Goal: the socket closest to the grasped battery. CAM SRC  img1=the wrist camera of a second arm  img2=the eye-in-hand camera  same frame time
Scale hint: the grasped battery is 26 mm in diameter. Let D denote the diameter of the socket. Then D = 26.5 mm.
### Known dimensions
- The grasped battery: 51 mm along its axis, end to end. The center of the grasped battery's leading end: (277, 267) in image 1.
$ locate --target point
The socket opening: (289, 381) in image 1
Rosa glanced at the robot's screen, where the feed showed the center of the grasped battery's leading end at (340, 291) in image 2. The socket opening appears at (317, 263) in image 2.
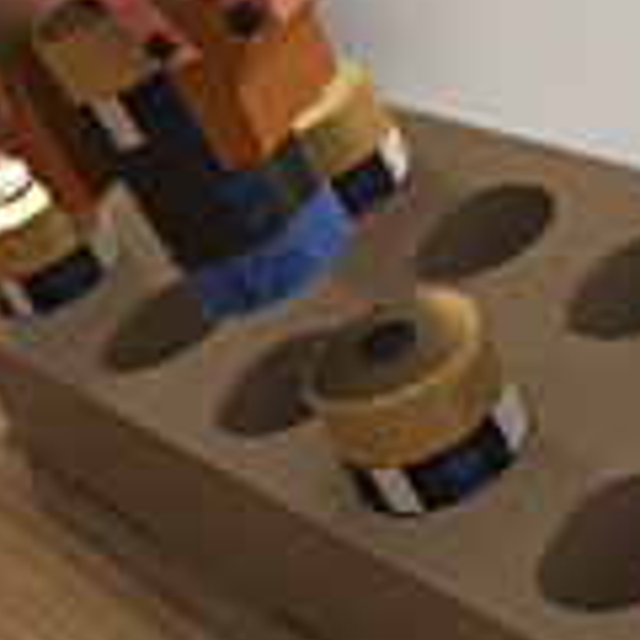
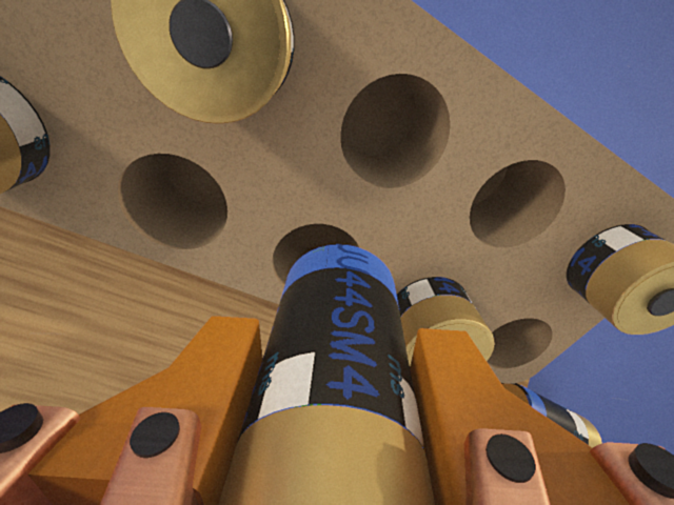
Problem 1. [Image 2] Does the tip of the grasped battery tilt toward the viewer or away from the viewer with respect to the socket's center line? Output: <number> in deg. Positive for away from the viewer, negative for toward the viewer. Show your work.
If it were straight, the grasped battery would be seen about 39° from end-on
It's seen about 37° from end-on
Its rear end leans 39 - 37 = 2° toward the viewer, so its tip points away from the viewer
Answer: +2

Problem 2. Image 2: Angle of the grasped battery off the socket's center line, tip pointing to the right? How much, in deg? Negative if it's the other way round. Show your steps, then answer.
Tip at (340, 291)
30 mm back along its center line: (333, 403)
If it were straight, that would be at (354, 406)
The difference has a component of 20.6 px to the left
At about 6.15 px/mm, that's 20.6 / 6.15 = 3.3 mm
Its rear end leans asin(3.3 / 30) = 6° that way, so its tip points to the right
Answer: +6

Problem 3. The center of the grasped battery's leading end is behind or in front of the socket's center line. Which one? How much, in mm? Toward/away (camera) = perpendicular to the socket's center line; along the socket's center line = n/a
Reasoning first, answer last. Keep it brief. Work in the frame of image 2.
Image 2: tip at (340, 291), socket at (317, 263)
Image 1: tip at (277, 267), socket at (289, 381)
Let g be the gap along the axis, d the offset away from image 2's camera, and s the offset to the right in image 2
s ≈ 5.3 mm
In image 2 it looks 6.8 mm out along the axis: 0.56 g + 0.83 d - 0.04 s = 6.8
In image 1 it looks 16.1 mm out along the axis: 0.87 g - 0.39 d - 0.3 s = 16.1
Solving: g = 18.5 mm, d = -4.0 mm
Answer: in front, 4.0 mm
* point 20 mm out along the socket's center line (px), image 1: (234, 280)
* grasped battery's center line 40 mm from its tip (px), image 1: (141, 49)
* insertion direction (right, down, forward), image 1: [0.39, 0.76, 0.52]
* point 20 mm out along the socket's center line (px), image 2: (319, 309)
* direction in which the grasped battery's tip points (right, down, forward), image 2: [0.04, -0.50, 0.86]
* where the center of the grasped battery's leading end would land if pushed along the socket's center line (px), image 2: (334, 250)
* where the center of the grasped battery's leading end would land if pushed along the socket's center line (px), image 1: (327, 361)

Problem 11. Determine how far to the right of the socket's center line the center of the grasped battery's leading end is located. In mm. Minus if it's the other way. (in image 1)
+6.6

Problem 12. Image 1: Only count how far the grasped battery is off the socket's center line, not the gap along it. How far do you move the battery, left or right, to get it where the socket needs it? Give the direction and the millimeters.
6.6 mm left

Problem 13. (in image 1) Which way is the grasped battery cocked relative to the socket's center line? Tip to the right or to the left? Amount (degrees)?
right, 4 degrees

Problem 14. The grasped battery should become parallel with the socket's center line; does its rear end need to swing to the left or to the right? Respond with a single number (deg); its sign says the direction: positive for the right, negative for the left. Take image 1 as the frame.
+4
